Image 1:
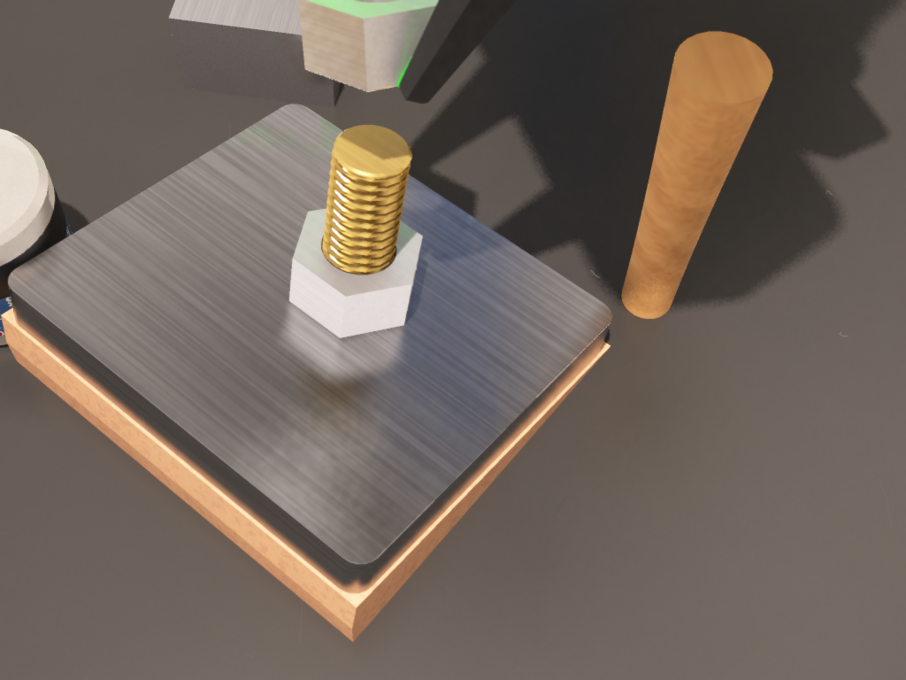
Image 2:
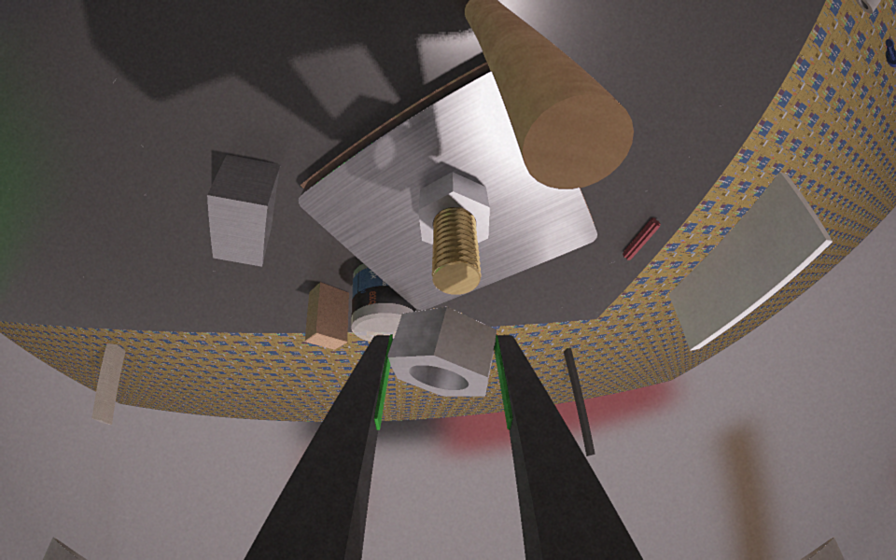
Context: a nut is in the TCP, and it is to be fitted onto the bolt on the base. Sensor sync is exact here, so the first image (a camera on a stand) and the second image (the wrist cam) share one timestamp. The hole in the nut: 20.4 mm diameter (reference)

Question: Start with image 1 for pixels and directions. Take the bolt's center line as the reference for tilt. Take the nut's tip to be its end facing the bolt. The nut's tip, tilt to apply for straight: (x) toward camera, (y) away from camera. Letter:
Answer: y

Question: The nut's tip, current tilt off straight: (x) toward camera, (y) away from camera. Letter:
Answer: x

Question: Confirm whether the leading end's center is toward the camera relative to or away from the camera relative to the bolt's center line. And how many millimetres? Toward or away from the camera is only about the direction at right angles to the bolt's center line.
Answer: Away, 2.7 mm

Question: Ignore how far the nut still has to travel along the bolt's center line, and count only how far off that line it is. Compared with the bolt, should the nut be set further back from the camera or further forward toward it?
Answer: Further forward

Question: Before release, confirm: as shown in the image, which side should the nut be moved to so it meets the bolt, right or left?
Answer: Right

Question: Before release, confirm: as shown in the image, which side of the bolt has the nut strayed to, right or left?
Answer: Left

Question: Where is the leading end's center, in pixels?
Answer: (382, 56)

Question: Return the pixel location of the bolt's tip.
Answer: (372, 148)

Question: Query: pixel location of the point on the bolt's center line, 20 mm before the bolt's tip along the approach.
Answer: (382, 83)

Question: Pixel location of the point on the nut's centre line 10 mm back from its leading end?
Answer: (380, 14)

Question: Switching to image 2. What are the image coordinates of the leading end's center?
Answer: (449, 334)

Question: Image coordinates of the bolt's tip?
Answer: (456, 280)

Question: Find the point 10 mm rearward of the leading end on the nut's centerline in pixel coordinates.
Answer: (443, 359)

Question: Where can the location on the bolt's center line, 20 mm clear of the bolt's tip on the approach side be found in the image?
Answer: (457, 321)

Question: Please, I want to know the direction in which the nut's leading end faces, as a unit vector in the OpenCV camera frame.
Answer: [0.23, -0.79, 0.57]

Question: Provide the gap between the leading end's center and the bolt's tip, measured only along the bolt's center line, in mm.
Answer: 25.5 mm

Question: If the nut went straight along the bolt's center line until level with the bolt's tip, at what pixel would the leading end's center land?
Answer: (449, 279)

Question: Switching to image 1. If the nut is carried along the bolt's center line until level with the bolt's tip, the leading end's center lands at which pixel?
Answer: (370, 141)
